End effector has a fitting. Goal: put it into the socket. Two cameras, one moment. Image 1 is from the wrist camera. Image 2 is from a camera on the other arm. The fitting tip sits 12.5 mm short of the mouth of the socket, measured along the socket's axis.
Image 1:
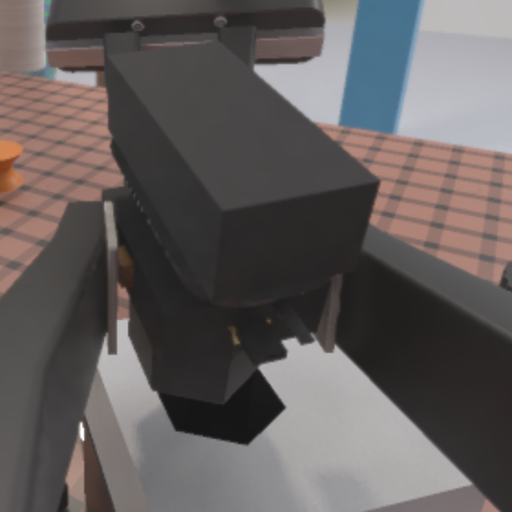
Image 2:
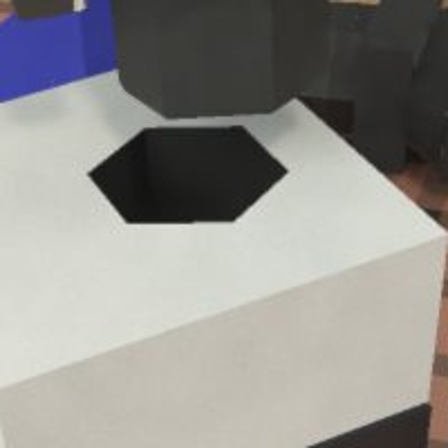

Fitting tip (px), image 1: (194, 352)
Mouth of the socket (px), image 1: (217, 394)
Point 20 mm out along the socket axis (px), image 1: (224, 322)
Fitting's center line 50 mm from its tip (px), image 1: (215, 154)
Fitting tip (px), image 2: (223, 85)
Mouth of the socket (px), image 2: (187, 172)
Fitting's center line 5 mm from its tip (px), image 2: (221, 48)
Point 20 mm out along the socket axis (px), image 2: (179, 41)
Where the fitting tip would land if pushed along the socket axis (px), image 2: (225, 164)
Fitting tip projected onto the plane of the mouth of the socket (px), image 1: (191, 396)
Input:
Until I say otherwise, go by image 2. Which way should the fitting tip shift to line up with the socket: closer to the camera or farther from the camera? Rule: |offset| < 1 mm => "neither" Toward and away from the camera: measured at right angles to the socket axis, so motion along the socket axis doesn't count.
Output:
Closer
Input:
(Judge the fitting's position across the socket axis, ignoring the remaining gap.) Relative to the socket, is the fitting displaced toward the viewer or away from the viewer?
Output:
Away from the viewer
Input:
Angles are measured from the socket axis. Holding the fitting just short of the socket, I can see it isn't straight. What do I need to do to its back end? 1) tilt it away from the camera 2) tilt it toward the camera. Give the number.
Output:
2
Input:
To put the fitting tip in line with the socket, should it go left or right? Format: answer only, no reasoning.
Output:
Left
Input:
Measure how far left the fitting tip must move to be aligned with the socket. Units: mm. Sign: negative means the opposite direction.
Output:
+5.7
